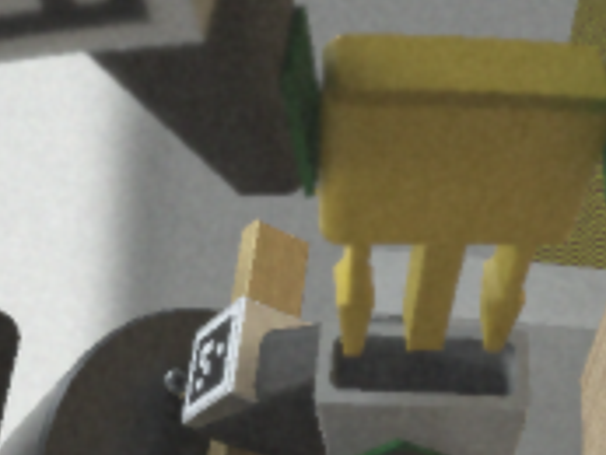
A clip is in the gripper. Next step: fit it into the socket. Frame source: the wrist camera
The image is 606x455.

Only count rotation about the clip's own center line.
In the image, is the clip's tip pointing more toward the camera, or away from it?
away

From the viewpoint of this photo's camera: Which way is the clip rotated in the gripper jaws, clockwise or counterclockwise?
counterclockwise

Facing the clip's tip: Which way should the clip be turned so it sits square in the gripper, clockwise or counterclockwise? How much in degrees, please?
counterclockwise, 7.9°

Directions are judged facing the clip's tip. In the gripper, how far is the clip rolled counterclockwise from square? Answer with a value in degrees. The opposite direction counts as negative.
-7.9
